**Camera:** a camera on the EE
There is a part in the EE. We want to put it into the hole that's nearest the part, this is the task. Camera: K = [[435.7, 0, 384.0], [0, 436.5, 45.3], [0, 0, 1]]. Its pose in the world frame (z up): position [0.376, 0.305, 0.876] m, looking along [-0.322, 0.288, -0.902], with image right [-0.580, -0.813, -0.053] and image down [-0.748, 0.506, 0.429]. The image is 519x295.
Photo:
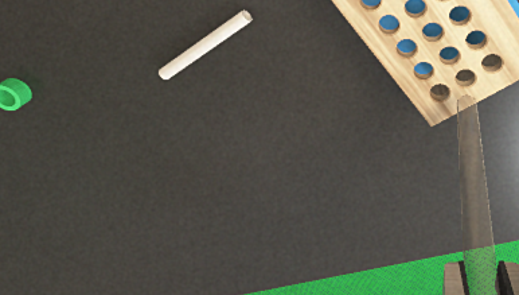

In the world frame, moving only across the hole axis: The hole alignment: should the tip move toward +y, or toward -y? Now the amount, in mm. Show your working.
Move to the right ≈ 1.8 mm, along [-0.35, -0.94, 0.00]
Move further from the camera ≈ -3.7 mm, along [-0.94, 0.35, 0.00]
y: 1.8 × -0.94 + -3.7 × 0.35 = -3.0 mm
=> -y, 3.0 mm
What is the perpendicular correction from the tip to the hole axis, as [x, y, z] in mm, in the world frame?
[2.8, -3.0, 0.0]
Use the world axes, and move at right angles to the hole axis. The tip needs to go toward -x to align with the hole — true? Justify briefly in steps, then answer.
Move to the right ≈ 1.8 mm, along [-0.35, -0.94, 0.00]
Move further from the camera ≈ -3.7 mm, along [-0.94, 0.35, 0.00]
x: 1.8 × -0.35 + -3.7 × -0.94 = 2.8 mm
=> No
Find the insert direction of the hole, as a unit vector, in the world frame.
[0.00, 0.00, -1.00]
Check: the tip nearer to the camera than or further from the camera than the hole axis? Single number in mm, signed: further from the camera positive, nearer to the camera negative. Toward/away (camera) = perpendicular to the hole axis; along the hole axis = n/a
3.7
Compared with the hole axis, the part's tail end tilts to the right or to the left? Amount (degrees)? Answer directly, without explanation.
Left, 4°
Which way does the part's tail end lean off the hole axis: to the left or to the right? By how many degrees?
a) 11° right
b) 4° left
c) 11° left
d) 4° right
b
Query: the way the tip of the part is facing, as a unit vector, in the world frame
[-0.05, -0.06, -1.00]
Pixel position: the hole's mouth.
(465, 78)
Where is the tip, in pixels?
(466, 102)
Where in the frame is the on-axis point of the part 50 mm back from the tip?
(473, 183)
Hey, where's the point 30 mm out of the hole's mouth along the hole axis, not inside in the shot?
(473, 115)
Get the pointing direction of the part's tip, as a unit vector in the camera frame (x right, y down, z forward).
[0.12, -0.42, 0.90]
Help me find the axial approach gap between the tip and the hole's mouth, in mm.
14.2 mm
